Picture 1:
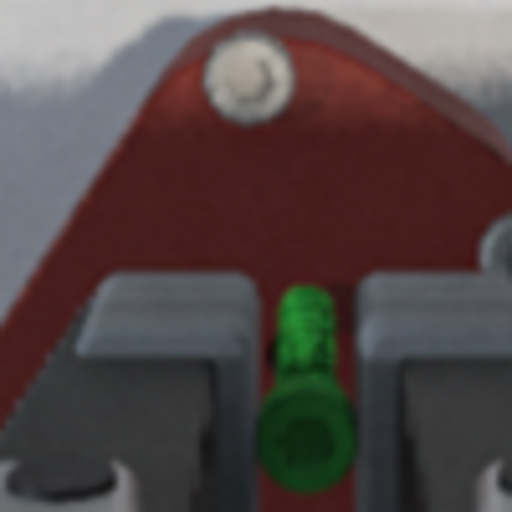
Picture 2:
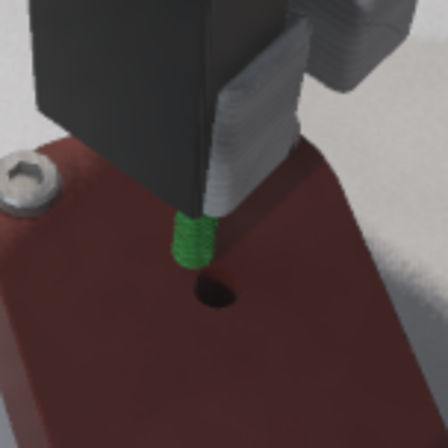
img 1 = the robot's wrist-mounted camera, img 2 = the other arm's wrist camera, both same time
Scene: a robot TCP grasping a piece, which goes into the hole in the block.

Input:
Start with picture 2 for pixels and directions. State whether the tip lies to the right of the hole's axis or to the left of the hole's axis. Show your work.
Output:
Tip at (192, 252), hole at (217, 287)
Gap along the axis ≈ 1.3 mm
Pushed straight in, it lands at (191, 260)
Its miss has a component of 28.7 px to the left
Scale that way ≈ 10.54 px/mm
Offset = 28.7 / 10.54 = 2.7 mm
=> Left
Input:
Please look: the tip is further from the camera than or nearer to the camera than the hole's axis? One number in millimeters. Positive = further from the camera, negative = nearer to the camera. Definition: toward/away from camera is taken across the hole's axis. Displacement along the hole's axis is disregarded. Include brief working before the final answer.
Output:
Picture 2: tip at (192, 252), hole at (217, 287)
Picture 1: tip at (307, 311), hole at (296, 356)
Let g be the gap along the axis, d the offset away from picture 2's camera, and s the offset to the right in picture 2
s ≈ -2.7 mm
In picture 2 it looks 2.9 mm out along the axis: 0.55 g + 0.84 d + 0.01 s = 2.9
In picture 1 it looks -3.3 mm out along the axis: 0.25 g - 0.54 d + 0.81 s = -3.3
Solving: g = 1.3 mm, d = 2.7 mm
=> 2.7
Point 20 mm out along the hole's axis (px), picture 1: (295, 434)
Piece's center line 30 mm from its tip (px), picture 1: (307, 426)
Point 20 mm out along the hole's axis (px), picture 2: (236, 158)
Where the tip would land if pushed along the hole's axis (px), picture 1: (307, 307)
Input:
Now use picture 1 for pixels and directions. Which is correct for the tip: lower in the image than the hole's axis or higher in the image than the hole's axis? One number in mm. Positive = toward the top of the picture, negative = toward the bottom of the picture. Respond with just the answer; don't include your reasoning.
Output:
3.7
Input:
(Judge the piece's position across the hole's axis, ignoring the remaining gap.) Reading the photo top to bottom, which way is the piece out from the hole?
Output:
Toward the top
